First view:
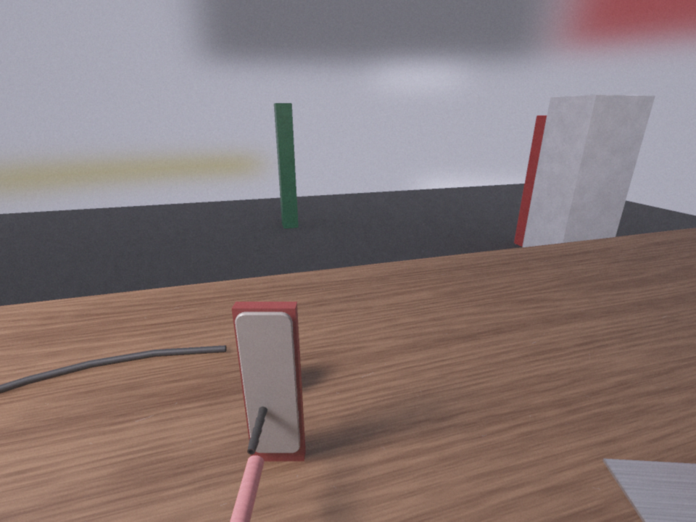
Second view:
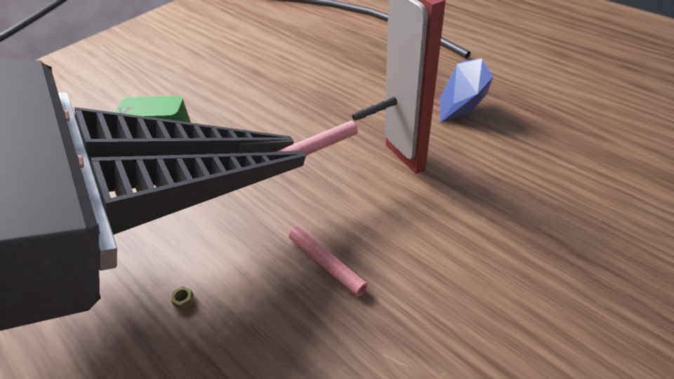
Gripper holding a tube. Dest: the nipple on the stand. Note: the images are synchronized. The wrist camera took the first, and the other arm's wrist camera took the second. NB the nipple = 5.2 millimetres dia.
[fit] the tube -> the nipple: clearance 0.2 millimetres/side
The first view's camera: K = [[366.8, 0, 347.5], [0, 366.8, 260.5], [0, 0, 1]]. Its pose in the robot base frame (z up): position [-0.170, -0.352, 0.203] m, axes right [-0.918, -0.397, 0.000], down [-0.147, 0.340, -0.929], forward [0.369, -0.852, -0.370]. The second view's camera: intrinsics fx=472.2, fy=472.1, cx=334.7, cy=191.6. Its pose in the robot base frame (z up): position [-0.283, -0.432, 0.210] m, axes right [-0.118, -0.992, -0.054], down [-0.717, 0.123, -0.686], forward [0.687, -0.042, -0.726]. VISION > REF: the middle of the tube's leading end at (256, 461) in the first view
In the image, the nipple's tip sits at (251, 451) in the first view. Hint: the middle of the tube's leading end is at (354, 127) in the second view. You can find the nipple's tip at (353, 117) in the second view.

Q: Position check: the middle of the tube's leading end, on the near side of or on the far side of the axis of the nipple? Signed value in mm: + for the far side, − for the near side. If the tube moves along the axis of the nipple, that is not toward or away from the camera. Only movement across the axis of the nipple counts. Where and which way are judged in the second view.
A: +1.6

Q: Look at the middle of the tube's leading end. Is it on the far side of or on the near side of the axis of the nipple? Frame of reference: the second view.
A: Far side

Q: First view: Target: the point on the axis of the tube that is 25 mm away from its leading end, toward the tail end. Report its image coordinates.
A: (243, 510)

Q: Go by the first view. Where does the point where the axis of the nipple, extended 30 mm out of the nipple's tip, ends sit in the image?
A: (234, 511)

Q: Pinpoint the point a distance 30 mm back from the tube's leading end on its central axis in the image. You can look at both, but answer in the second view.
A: (307, 146)

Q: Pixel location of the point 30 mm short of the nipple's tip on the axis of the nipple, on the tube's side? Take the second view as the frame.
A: (306, 136)

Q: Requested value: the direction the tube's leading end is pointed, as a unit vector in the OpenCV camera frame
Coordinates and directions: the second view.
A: [0.86, -0.40, 0.31]

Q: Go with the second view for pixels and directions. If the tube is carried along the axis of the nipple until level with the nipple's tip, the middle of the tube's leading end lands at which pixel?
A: (356, 126)

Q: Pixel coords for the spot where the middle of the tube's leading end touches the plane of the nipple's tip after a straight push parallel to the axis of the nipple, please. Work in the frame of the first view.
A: (256, 458)
